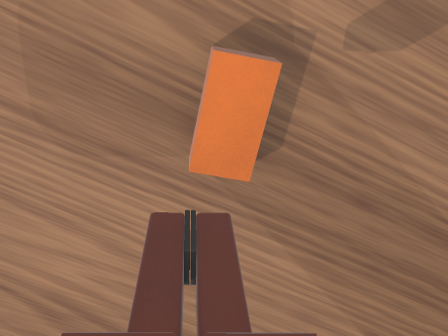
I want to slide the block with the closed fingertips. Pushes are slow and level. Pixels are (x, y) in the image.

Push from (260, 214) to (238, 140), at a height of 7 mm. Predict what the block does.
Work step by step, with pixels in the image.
In the image, it goes mostly up.
The center of mass is at (231, 115).
The push's line passes through the center of mass.
Pushing up, through the center of mass, slides it with almost no turn.
Answer: It slides along with almost no turn.
